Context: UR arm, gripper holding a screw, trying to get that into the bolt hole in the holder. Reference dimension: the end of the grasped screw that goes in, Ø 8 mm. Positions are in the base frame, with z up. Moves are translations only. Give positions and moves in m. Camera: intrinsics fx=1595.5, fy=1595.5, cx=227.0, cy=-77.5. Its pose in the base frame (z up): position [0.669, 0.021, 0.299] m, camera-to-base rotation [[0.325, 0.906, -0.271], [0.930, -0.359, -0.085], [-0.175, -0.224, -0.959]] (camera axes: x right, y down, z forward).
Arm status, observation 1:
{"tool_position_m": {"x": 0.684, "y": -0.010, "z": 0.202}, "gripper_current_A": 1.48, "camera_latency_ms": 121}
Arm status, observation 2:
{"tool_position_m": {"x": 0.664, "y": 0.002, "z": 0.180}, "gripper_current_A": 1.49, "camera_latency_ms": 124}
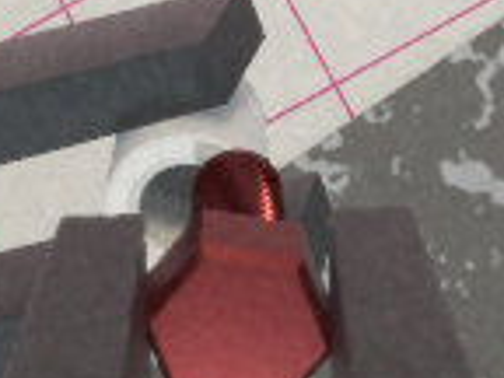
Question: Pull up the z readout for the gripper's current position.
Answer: 0.180
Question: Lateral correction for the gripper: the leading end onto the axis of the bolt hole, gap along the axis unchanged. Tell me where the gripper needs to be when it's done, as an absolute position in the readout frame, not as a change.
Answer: {"x": 0.665, "y": -0.003, "z": 0.179}
